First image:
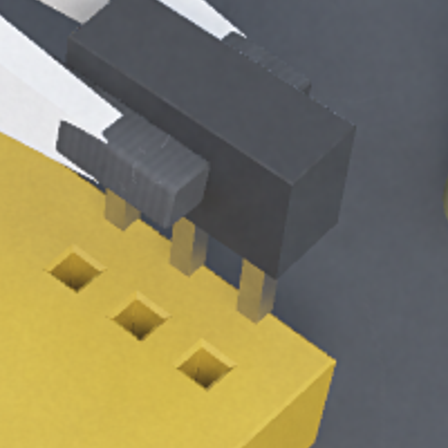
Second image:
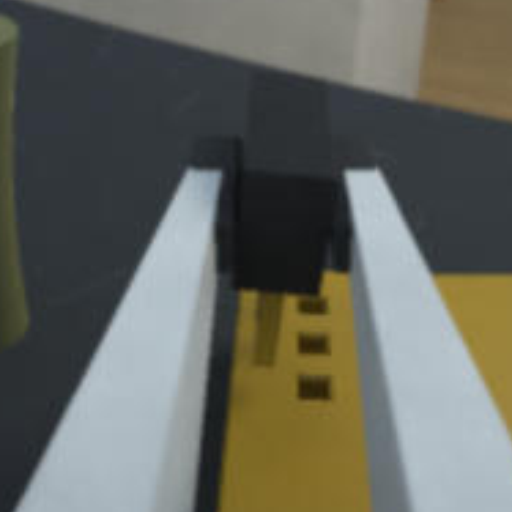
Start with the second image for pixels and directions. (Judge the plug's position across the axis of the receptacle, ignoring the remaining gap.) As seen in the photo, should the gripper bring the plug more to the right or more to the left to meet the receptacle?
It should bring it more to the right.
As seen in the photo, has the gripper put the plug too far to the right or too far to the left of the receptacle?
It has put it too far to the left.
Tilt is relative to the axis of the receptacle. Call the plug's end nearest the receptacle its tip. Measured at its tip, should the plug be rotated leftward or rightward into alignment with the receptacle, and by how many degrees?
Rightward, 2.0°
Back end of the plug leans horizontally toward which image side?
Right
